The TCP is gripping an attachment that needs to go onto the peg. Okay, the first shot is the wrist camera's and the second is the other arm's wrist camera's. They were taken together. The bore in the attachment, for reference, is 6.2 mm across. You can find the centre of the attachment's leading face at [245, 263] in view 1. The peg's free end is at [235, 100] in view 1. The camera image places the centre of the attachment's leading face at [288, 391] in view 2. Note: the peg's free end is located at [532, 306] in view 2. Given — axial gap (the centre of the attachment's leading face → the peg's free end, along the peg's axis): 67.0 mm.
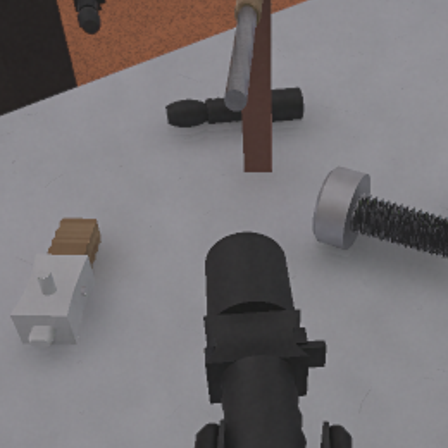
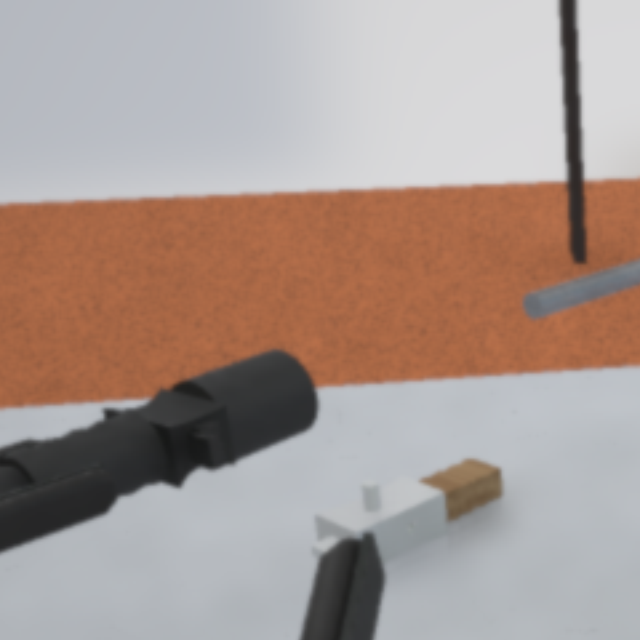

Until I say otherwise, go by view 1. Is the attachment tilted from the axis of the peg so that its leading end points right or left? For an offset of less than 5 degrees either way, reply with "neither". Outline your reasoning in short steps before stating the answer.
Leading end at [245, 263]
30 mm back along its center line: [258, 385]
If it were straight, that would be at [235, 386]
The difference has a component of 23.5 px right
At about 6.29 px/mm, that's 23.5 / 6.29 = 3.7 mm
Its tail end leans asin(3.7 / 30) = 7° that way, so its leading end points left
Answer: Left
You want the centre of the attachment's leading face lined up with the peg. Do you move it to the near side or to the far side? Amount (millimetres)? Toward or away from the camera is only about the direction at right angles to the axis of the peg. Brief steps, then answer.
View 1: leading end at [245, 263], peg at [235, 100]
View 2: leading end at [288, 391], peg at [532, 306]
Let g be the gap along the axis, d the offset away from view 1's camera, and s the offset to the right in view 1
s ≈ 6.3 mm
In view 1 it looks 28.4 mm out along the axis: 0.46 g + 0.89 d - 0.03 s = 28.4
In view 2 it looks 45.1 mm out along the axis: 0.74 g + 0.33 d - 0.58 s = 45.1
Solving: g = 67.0 mm, d = -2.5 mm
Answer: Far side, 2.5 mm
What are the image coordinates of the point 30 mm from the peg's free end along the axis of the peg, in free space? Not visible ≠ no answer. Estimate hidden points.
[226, 162]
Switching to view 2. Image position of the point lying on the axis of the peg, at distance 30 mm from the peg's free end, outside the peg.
[427, 339]
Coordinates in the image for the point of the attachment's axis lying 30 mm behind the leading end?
[134, 450]
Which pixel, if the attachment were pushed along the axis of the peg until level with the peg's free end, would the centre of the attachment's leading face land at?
[553, 304]
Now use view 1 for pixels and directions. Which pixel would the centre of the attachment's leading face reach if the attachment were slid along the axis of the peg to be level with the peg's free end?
[260, 96]
